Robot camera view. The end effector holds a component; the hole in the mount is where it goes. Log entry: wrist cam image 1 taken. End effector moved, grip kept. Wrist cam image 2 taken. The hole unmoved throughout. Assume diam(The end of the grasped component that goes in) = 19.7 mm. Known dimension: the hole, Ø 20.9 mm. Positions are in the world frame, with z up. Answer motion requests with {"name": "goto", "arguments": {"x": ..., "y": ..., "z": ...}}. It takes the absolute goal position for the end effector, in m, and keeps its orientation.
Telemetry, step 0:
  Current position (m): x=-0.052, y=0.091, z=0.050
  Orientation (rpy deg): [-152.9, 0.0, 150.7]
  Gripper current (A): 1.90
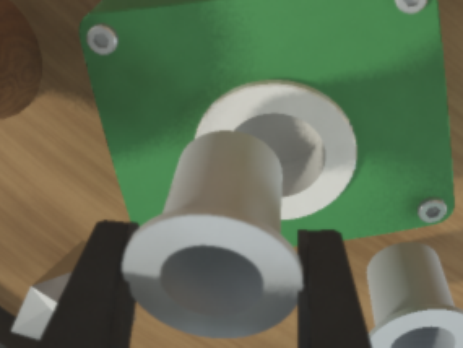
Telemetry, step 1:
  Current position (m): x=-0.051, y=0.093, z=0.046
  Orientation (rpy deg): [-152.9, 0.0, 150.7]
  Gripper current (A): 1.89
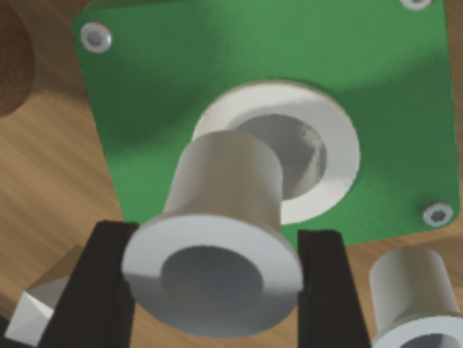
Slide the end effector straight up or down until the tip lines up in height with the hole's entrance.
{"name": "goto", "arguments": {"x": -0.051, "y": 0.093, "z": 0.039}}
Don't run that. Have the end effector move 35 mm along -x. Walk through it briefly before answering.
Now at x=-0.051, y=0.093, z=0.046
Move by x=-0.035, y=0.000, z=0.000
x: -0.051 - 0.035 = -0.086
y: 0.093 + 0.000 = 0.093
z: 0.046 + 0.000 = 0.046
Answer: {"name": "goto", "arguments": {"x": -0.086, "y": 0.093, "z": 0.046}}
